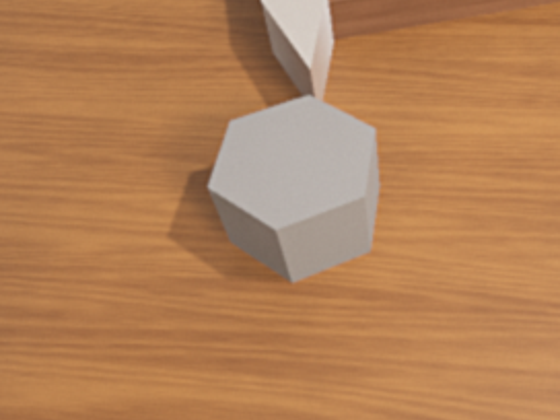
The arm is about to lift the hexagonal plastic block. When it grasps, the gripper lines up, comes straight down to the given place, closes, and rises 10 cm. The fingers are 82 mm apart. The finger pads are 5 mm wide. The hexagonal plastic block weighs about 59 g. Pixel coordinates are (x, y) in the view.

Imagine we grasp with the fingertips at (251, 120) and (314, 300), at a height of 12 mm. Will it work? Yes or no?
Yes
